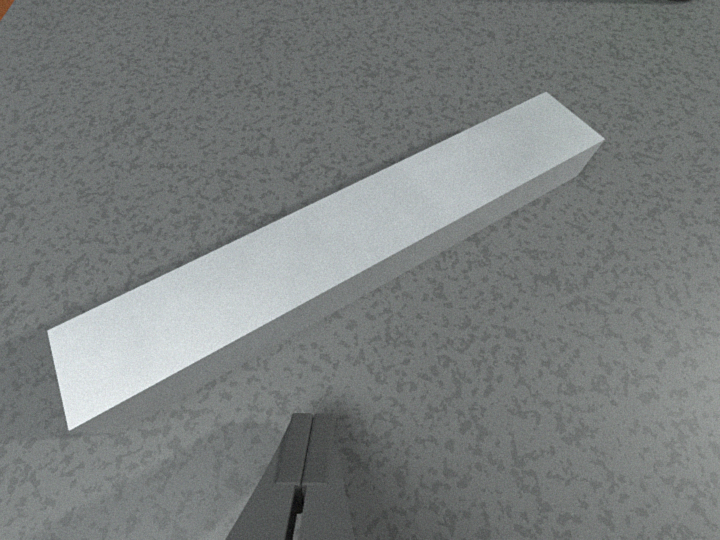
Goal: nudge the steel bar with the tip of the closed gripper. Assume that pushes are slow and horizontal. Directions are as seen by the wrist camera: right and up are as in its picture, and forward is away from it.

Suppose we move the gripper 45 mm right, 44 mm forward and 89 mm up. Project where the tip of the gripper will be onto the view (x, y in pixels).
[418, 205]

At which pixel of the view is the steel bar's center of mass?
[361, 238]

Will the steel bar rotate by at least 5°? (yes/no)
yes
